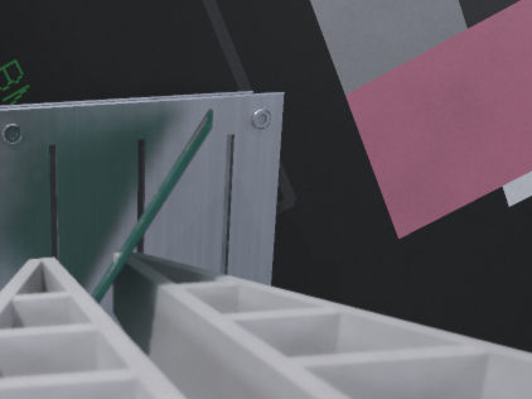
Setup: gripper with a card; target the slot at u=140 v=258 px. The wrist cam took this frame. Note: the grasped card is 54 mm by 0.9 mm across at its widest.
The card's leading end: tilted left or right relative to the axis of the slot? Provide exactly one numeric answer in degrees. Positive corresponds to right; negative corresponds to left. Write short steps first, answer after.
Leading end at (141, 219)
50 mm back along its center line: (116, 263)
If it were straight, that would be at (213, 269)
The difference has a component of 93.5 px left
At about 5.98 px/mm, that's 93.5 / 5.98 = 15.6 mm
Its back end leans asin(15.6 / 50) = 18° that way, so its leading end points right
Answer: 18

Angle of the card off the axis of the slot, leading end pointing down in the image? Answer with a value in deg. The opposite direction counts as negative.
1

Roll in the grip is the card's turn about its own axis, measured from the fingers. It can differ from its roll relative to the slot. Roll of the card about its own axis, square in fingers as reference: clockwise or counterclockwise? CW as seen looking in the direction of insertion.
clockwise

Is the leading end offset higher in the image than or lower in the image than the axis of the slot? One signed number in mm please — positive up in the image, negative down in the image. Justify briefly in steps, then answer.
Leading end at (141, 219), slot at (140, 258)
Gap along the axis ≈ 7.0 mm
Pushed straight in, it lands at (134, 214)
Its miss has a component of 44.5 px up in the image
Scale that way ≈ 4.23 px/mm
Offset = 44.5 / 4.23 = 10.5 mm
Answer: 10.5

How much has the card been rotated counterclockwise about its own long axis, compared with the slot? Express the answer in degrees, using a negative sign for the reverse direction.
-32

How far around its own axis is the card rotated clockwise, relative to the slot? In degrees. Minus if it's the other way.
32

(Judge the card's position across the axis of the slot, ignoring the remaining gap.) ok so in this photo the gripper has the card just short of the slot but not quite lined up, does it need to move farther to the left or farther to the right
farther to the right

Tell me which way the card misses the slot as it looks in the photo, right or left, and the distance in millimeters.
Left, 2.1 millimeters
